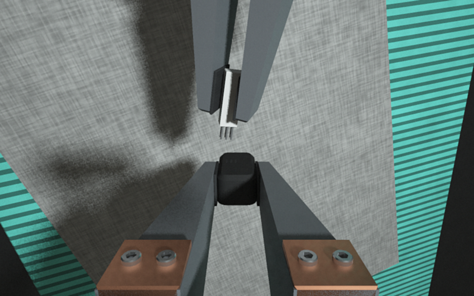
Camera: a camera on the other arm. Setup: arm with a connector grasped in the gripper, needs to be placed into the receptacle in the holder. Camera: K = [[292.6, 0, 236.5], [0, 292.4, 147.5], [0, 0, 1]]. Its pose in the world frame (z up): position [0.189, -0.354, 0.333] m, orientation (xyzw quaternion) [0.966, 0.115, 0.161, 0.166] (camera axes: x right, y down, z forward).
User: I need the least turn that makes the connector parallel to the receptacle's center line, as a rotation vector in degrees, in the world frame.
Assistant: [-10, -3, 6]
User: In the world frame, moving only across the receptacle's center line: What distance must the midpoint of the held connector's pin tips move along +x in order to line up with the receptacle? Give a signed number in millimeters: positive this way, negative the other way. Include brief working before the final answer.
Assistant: Move right ≈ 3.0 mm, along [0.93, 0.28, 0.24]
Move to the far side ≈ 4.1 mm, along [0.24, 0.05, -0.97]
x: 3.0 × 0.93 + 4.1 × 0.24 = 3.8 mm
Final answer: 3.8
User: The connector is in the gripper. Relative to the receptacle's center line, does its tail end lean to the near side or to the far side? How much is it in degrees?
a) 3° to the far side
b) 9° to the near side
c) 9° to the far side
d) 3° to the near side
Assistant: b
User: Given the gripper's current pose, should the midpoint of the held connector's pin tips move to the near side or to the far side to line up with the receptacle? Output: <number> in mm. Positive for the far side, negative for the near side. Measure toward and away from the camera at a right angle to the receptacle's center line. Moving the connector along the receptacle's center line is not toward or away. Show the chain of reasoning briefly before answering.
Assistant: Tip at (225,138), receptacle at (231,161)
Gap along the axis ≈ 14.7 mm
Pushed straight in, it lands at (225,164)
Its miss has a component of 3.0 px to the near side
Scale that way ≈ 0.74 px/mm
Offset = 3.0 / 0.74 = 4.1 mm
Final answer: 4.1
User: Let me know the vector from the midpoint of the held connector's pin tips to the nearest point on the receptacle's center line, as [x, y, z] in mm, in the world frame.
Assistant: [3.7, 1.0, -3.2]
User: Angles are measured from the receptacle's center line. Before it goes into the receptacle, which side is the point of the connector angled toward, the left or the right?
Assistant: It's angled toward the left.
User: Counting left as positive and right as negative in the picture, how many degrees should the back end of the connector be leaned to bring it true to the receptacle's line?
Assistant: 8°
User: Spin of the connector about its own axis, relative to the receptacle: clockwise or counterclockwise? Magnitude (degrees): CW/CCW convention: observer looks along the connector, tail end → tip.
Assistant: Unclear from this view: probably between 2° clockwise and 39° counterclockwise. I'd look again from closer, or from another side.
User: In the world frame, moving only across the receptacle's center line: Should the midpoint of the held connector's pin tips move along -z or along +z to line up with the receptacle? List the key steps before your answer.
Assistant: Move right ≈ 3.0 mm, along [0.93, 0.28, 0.24]
Move to the far side ≈ 4.1 mm, along [0.24, 0.05, -0.97]
z: 3.0 × 0.24 + 4.1 × -0.97 = -3.3 mm
Final answer: -z
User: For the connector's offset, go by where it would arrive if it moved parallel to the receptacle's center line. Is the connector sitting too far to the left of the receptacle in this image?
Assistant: Yes
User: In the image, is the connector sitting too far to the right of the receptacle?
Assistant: No
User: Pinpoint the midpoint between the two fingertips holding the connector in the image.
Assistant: (228,112)
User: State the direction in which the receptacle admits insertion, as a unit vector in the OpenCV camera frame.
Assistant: [0.00, 0.94, 0.35]
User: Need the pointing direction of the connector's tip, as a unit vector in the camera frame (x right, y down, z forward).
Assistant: [-0.14, 0.87, 0.48]
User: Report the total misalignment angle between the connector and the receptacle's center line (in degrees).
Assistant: 12°
